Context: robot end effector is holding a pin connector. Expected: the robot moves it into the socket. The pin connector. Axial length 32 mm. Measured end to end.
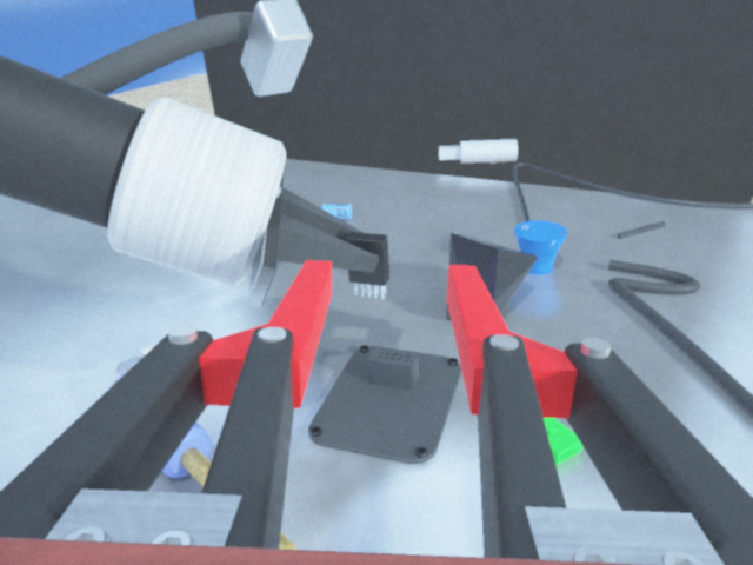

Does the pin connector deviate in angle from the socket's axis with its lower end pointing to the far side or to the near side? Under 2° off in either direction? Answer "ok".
ok

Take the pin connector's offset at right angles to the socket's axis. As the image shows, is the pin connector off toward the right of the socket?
No

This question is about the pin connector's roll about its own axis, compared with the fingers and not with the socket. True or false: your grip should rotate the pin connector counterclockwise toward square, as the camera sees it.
True

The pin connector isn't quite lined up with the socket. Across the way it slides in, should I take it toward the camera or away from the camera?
toward

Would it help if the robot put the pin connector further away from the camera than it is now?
No

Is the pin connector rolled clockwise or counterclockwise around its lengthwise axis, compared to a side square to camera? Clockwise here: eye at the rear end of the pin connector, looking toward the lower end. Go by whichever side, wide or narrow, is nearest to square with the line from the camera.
clockwise
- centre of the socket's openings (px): (393, 355)
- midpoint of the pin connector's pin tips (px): (370, 294)
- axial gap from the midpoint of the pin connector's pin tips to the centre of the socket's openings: 27.3 mm
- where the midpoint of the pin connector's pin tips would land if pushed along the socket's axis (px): (373, 339)
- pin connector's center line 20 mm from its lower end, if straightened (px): (368, 258)
